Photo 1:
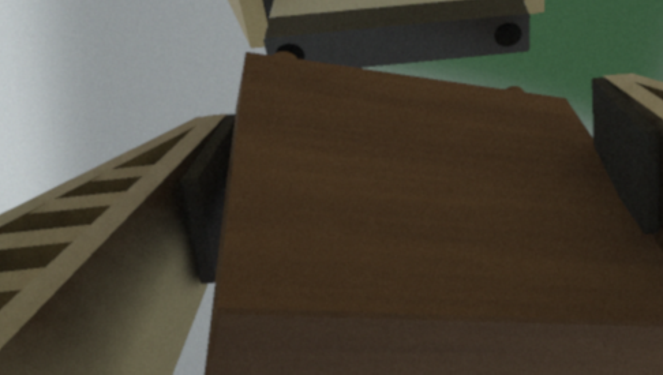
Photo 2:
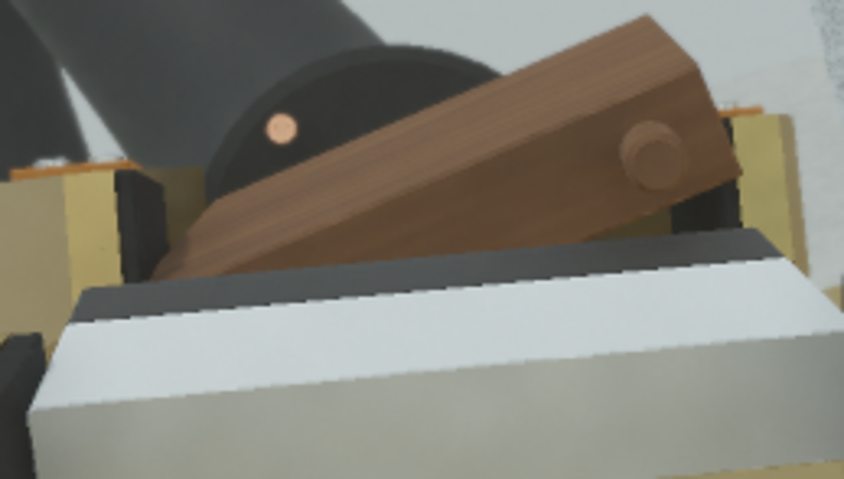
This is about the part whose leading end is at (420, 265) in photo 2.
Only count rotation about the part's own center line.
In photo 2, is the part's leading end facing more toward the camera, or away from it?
Toward
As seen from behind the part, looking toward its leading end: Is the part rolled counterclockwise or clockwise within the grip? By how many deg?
20 deg clockwise
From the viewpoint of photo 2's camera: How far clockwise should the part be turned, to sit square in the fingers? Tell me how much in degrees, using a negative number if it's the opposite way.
20
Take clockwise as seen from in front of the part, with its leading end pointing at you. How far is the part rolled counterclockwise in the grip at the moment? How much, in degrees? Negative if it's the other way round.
20
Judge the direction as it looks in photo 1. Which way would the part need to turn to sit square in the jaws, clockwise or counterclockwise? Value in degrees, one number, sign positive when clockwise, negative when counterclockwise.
-20
